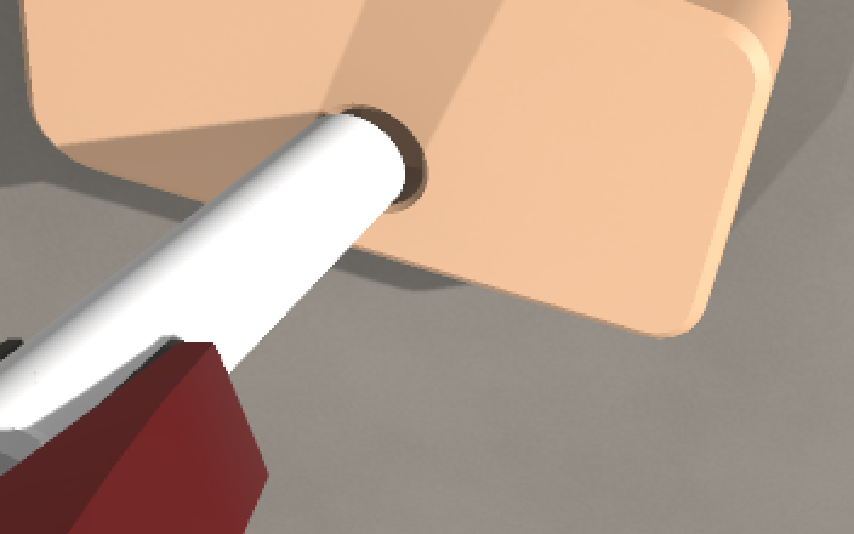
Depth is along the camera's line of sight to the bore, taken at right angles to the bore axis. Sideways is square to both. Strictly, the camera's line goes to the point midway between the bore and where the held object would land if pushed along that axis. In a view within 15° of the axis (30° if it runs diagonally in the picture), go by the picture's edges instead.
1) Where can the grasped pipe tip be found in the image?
[353, 162]

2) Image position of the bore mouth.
[369, 160]

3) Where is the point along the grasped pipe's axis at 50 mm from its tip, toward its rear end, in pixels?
[87, 402]

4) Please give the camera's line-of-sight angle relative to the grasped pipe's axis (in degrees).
33°

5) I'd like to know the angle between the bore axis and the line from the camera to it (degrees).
33°

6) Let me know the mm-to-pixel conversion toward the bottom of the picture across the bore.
9.5

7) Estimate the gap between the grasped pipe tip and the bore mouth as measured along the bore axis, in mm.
2.0 mm

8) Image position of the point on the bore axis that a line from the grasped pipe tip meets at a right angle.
[362, 166]

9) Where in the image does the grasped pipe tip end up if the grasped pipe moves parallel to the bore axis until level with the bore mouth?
[360, 156]

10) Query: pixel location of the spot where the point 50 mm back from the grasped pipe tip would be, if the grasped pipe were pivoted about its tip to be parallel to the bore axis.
[83, 401]

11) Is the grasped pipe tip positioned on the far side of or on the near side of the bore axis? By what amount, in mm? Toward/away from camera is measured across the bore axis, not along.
far side, 0.5 mm

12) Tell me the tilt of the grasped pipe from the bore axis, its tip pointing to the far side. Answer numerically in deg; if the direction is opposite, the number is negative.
0
